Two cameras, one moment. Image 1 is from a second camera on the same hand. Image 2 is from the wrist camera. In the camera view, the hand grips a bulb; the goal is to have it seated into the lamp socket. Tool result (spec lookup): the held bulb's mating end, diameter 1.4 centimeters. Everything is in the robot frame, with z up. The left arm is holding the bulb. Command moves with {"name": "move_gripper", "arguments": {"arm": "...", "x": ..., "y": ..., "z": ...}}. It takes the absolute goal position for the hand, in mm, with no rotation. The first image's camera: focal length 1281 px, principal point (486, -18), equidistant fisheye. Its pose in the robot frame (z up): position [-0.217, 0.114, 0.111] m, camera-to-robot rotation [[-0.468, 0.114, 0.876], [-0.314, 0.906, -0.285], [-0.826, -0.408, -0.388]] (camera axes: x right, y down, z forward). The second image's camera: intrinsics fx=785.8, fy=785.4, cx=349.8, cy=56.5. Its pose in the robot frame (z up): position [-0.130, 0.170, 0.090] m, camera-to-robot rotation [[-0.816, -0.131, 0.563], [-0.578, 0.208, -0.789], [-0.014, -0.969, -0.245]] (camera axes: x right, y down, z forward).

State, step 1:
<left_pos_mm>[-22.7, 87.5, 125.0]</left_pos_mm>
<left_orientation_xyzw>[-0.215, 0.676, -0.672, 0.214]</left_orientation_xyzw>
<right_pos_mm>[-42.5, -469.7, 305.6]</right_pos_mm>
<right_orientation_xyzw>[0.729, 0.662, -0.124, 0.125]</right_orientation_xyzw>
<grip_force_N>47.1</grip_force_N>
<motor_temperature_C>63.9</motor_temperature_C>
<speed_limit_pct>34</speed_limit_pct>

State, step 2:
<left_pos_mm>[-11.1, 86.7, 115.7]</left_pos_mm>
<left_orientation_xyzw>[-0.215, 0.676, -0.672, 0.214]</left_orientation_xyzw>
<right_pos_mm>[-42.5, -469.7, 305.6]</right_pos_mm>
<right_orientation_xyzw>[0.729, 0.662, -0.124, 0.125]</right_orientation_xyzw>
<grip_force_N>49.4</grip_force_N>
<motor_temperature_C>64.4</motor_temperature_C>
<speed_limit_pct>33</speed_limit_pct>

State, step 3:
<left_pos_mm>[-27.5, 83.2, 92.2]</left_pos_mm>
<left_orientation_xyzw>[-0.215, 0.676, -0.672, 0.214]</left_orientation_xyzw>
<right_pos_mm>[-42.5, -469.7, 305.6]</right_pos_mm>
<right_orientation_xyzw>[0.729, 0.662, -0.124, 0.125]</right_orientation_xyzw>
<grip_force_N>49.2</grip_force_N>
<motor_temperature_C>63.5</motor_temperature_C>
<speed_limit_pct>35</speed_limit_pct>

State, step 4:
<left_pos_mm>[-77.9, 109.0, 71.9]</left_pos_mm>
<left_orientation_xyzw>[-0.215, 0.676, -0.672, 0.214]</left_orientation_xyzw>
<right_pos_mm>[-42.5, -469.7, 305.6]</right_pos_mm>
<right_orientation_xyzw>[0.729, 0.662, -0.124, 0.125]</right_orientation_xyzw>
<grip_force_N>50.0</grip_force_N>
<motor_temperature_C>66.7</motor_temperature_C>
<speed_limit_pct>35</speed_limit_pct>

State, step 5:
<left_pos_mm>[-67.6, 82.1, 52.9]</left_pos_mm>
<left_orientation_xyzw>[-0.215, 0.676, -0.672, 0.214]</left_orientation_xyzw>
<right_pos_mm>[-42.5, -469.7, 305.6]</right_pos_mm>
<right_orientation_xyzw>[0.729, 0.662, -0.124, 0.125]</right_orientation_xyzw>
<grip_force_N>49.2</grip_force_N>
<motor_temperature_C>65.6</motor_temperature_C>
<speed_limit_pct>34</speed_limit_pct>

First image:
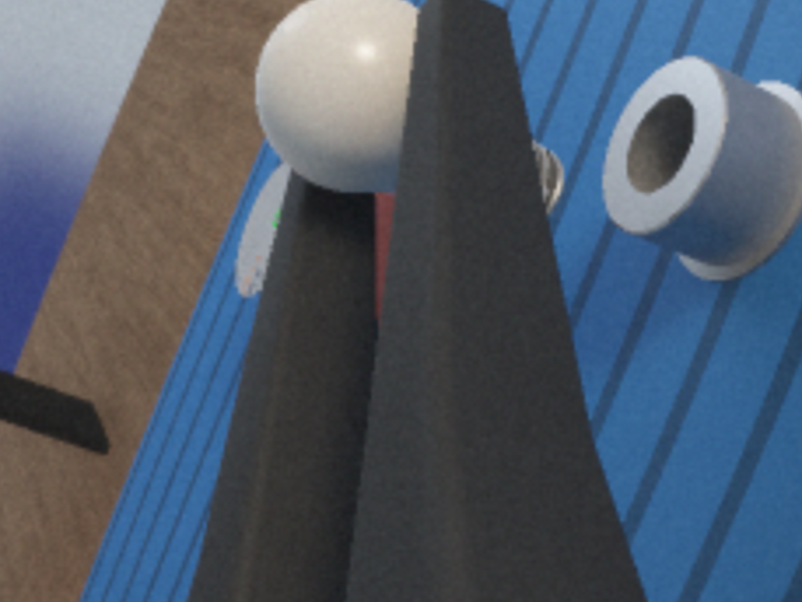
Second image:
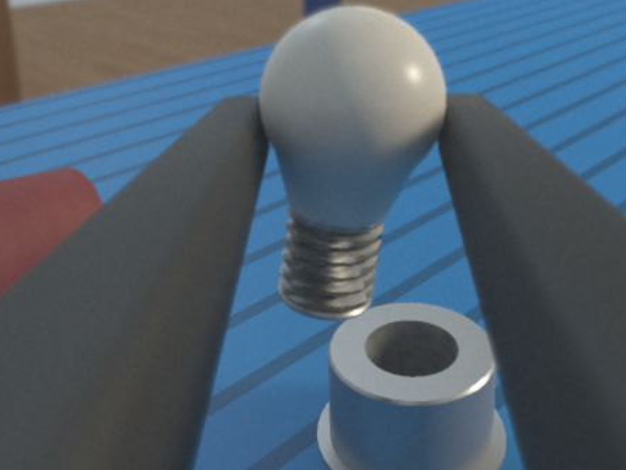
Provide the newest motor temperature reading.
65.6 C

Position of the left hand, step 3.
[-27.5, 83.2, 92.2]
